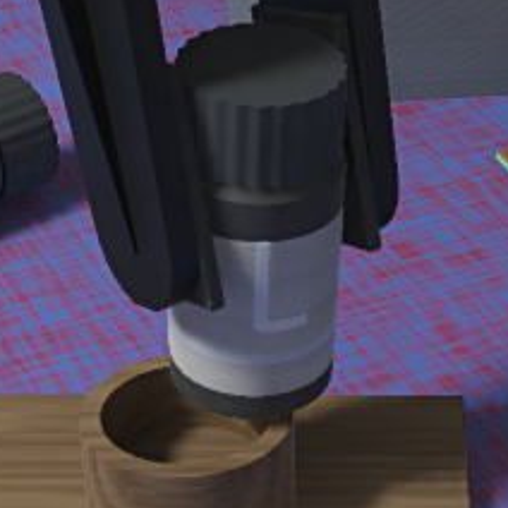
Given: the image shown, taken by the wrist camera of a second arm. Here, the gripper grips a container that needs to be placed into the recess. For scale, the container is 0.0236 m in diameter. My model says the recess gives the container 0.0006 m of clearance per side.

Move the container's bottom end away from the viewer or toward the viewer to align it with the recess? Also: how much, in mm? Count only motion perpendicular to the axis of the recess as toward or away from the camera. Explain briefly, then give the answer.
Bottom at [250, 377], recess at [186, 412]
Gap along the axis ≈ 1.3 mm
Pushed straight in, it lands at [251, 384]
Its miss has a component of 24.6 px away from the viewer
Scale that way ≈ 3.94 px/mm
Offset = 24.6 / 3.94 = 6.2 mm
Answer: 6.2 mm toward
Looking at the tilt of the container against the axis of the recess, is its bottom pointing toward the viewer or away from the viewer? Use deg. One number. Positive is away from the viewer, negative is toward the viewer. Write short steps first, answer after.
If it were straight, the container would be seen about 56° from end-on
It's seen about 52° from end-on
Its tail end leans 56 - 52 = 4° toward the viewer, so its bottom points away from the viewer
Answer: 4
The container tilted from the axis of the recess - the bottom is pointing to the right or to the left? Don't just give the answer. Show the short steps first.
Bottom at [250, 377]
50 mm back along its center line: [260, 73]
If it were straight, that would be at [238, 62]
The difference has a component of 20.8 px to the right
At about 7.67 px/mm, that's 20.8 / 7.67 = 2.7 mm
Its tail end leans asin(2.7 / 50) = 3° that way, so its bottom points to the left
Answer: Left
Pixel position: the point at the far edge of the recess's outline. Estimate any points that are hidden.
[185, 364]
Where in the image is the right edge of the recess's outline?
[272, 408]
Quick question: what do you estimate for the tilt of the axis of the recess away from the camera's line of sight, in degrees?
55
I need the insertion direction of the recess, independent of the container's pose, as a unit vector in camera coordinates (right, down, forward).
[0.01, 0.81, 0.58]
